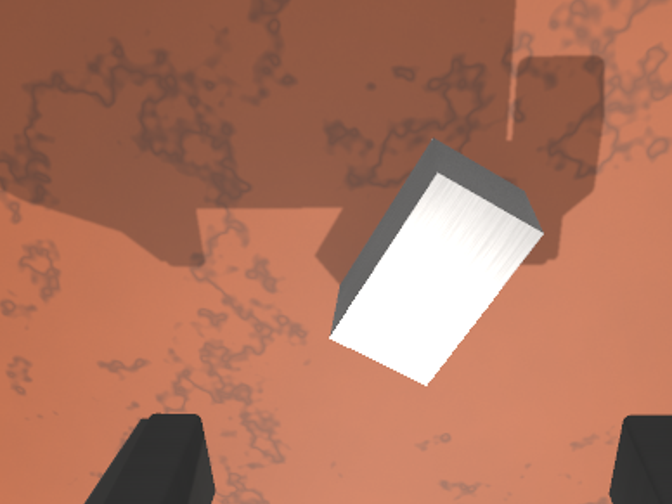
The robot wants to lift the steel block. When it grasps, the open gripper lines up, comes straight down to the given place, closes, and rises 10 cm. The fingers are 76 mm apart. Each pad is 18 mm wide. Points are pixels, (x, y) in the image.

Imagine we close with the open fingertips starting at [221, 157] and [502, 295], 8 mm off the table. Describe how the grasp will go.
It's held firmly, and lifts cleanly.
